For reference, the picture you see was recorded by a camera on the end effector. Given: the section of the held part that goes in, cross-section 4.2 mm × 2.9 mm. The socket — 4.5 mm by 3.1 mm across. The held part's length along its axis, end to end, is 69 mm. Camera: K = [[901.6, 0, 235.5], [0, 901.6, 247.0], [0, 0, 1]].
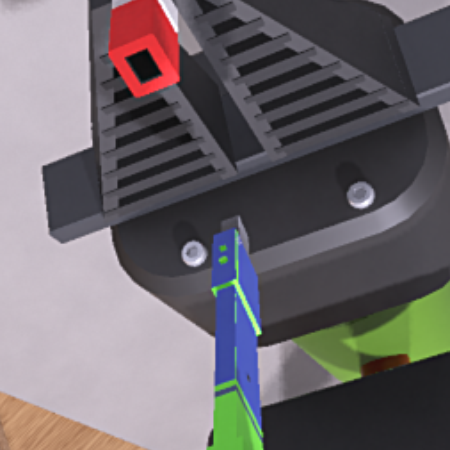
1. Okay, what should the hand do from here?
Swing the held part's back end 3 deg to the right and 19 deg further from the camera, pivoting on its tip. Turn it 2 deg anticlockwise, as seen from its back end. Move the held part 12.4 mm to the left and 30.6 mm nearer to the camera. Then push it straight in.
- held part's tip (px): (235, 229)
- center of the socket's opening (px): (144, 66)
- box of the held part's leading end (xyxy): [221, 214, 248, 243]
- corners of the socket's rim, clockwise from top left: (126, 58), (146, 49), (161, 74), (141, 83)
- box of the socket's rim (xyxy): [126, 49, 161, 83]
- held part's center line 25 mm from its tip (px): (236, 306)
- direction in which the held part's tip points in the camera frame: [-0.01, -0.44, 0.90]
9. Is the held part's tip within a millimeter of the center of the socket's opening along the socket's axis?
yes
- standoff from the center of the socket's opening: 0.9 mm
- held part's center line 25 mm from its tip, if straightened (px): (245, 352)
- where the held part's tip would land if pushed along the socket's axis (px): (234, 225)
